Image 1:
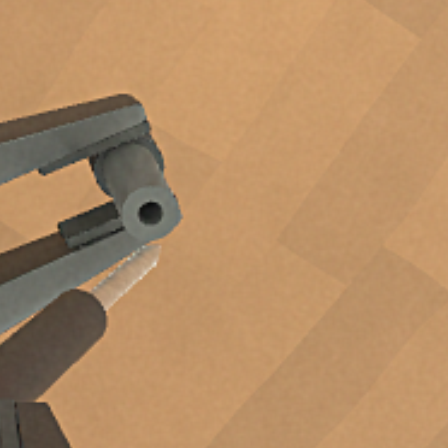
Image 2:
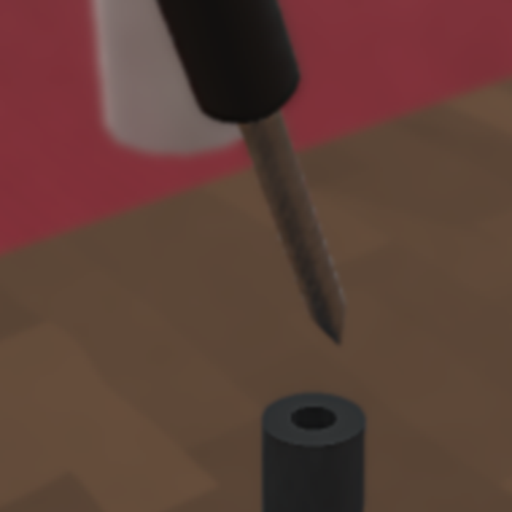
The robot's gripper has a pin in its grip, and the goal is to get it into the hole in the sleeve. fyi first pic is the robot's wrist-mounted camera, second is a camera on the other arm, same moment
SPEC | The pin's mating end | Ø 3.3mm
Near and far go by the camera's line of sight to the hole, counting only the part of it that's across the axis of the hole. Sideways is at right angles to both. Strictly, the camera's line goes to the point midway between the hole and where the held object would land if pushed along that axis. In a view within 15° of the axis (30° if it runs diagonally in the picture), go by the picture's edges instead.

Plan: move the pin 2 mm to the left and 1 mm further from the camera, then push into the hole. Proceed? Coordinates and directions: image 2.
Not yet. Swing the pin's rear end 12° to the right and 27° further from the camera, pivoting on its tip. Then make that move, and push it straight in.
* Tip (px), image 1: [159, 246]
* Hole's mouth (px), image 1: [150, 213]
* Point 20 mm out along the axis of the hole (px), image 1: [174, 265]
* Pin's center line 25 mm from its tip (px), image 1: [96, 301]
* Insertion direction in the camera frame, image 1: [-0.01, -0.28, 0.96]
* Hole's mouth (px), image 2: [313, 418]
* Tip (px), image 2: [339, 343]
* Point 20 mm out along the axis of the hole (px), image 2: [314, 203]
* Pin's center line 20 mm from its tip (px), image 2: [284, 188]
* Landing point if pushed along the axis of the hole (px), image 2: [338, 422]
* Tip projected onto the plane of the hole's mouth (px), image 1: [150, 227]
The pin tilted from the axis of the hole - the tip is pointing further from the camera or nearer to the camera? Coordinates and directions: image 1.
Further
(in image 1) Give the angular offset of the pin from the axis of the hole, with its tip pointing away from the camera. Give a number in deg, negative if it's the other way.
16
